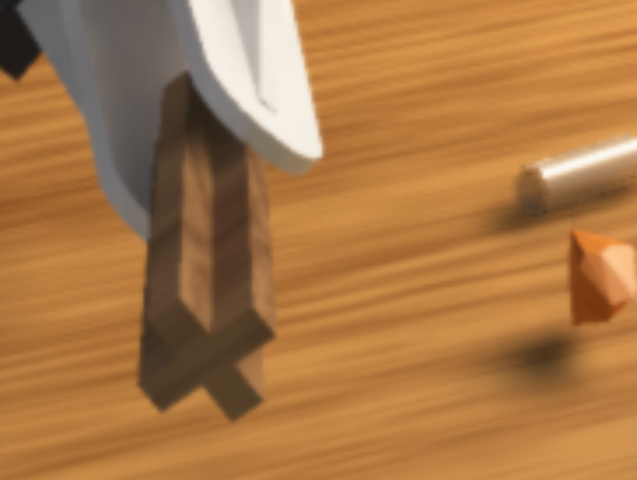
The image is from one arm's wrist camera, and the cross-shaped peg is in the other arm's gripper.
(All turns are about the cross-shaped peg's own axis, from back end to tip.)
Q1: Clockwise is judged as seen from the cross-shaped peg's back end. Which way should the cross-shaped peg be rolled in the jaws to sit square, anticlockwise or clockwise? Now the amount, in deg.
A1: Clockwise, 12 degrees

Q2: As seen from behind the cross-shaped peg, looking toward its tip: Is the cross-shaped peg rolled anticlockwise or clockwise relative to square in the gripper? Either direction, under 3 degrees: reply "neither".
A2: Anticlockwise

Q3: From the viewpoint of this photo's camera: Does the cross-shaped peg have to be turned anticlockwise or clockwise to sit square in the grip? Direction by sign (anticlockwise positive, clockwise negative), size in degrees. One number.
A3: +12
